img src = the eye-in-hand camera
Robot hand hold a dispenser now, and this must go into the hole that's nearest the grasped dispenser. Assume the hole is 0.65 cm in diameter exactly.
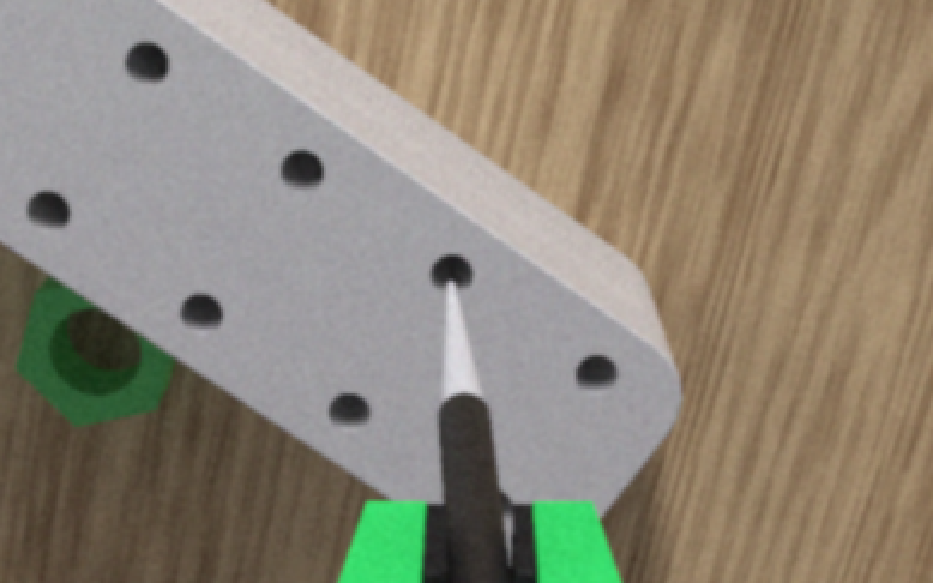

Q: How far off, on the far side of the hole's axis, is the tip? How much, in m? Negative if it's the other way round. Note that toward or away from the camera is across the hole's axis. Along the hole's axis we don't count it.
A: 0.000
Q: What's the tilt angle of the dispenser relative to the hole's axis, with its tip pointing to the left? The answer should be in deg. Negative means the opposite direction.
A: +3
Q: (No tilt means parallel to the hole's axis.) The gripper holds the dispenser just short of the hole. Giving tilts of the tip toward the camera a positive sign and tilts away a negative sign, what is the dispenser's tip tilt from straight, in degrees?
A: +5°
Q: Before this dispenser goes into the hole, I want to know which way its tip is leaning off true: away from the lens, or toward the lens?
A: Toward the lens
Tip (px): x=451, y=285
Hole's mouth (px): x=452, y=274
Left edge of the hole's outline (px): x=430, y=273
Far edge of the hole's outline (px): x=450, y=295
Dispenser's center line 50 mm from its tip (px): x=466, y=437
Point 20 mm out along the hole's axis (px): x=449, y=313
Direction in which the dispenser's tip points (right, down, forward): [-0.05, -0.38, 0.93]
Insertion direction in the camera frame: [0.00, -0.28, 0.96]
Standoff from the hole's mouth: 0.007 m
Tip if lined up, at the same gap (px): x=451, y=287
